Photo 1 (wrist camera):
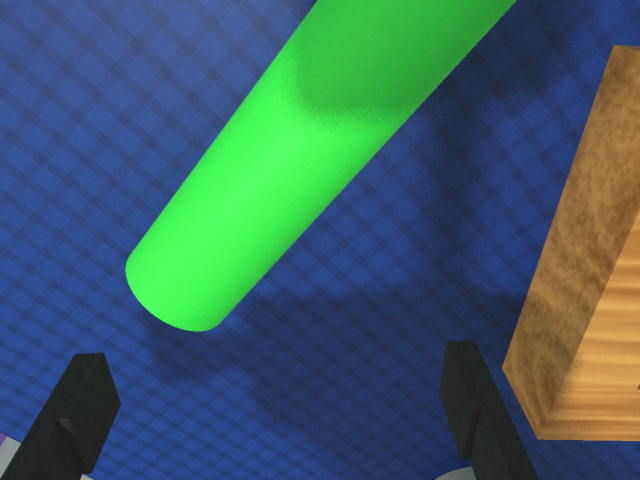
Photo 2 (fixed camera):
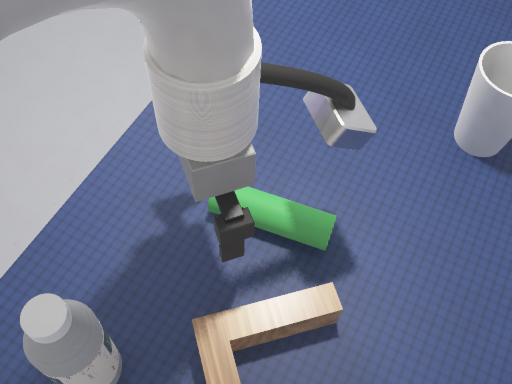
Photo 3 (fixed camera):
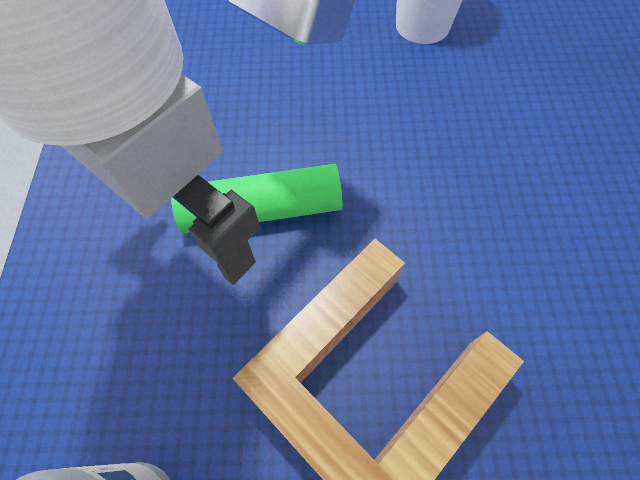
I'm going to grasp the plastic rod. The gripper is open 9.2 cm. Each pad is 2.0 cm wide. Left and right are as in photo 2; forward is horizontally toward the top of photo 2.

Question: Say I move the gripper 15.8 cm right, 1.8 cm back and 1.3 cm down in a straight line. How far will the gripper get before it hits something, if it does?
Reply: All the way
